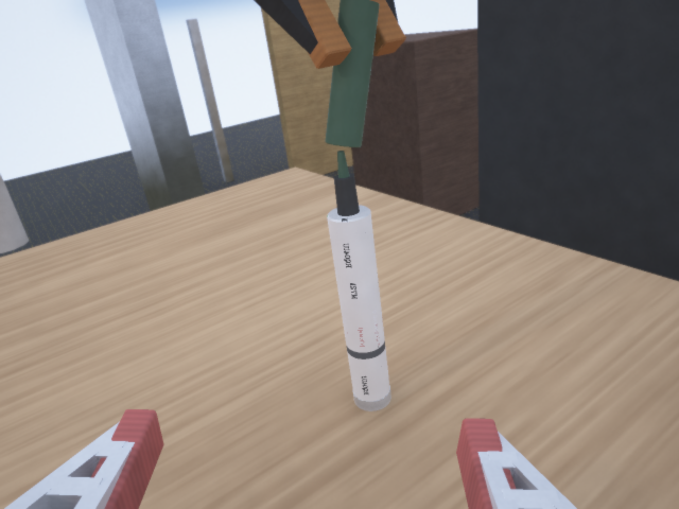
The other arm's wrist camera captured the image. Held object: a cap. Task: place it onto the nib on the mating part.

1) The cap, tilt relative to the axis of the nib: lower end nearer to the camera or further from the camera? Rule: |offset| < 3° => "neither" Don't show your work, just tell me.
Nearer
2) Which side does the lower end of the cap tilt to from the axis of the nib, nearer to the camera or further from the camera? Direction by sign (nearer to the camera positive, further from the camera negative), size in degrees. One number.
7
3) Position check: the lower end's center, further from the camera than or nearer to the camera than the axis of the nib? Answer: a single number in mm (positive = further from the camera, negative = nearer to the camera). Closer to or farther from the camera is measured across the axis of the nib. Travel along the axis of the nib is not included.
2
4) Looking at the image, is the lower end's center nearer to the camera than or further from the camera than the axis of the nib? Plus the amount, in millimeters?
2 mm further
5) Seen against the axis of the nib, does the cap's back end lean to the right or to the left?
Right
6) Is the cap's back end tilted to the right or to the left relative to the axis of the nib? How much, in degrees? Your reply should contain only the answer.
14° right
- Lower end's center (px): (343, 144)
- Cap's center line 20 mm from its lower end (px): (350, 83)
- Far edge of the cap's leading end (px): (342, 142)
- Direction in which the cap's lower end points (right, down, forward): [-0.12, 0.94, 0.31]
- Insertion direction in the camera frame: [0.13, 0.89, 0.43]
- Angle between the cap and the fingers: 41°
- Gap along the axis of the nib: 2 mm
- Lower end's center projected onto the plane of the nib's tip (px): (343, 149)
